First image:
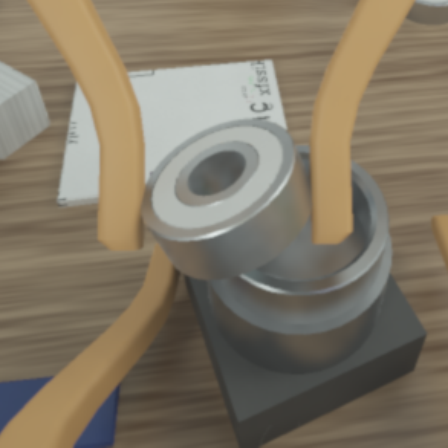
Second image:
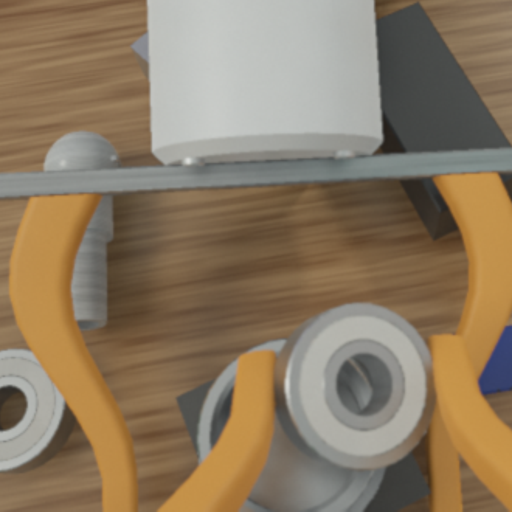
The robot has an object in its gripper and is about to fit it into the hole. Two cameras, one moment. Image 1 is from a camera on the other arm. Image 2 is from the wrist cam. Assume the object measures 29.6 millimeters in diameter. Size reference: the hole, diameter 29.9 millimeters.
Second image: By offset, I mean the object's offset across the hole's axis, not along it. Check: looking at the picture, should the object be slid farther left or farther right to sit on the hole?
Farther left

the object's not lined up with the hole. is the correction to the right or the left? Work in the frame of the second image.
to the left

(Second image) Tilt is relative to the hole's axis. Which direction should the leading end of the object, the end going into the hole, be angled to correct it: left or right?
right

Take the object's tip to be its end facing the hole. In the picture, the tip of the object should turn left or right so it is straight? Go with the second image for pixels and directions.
right

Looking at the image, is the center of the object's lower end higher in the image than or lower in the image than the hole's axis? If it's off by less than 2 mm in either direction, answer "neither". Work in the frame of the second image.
higher

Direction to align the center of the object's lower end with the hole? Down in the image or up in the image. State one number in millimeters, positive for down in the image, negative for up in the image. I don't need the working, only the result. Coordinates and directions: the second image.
+7.3

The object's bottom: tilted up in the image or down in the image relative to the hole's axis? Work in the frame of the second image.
up
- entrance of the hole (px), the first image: (299, 210)
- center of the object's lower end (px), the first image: (238, 212)
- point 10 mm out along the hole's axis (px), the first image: (301, 179)
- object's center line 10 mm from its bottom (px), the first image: (217, 174)
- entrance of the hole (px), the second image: (289, 430)
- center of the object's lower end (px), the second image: (345, 385)
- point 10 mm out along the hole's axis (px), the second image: (284, 424)
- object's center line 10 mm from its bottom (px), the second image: (363, 384)
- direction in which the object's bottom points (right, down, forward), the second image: [-0.34, 0.30, 0.89]
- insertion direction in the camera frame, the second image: [0.01, 0.43, 0.90]
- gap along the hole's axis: 8.7 mm
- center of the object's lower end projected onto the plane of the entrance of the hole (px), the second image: (346, 392)
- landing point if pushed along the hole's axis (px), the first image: (240, 238)
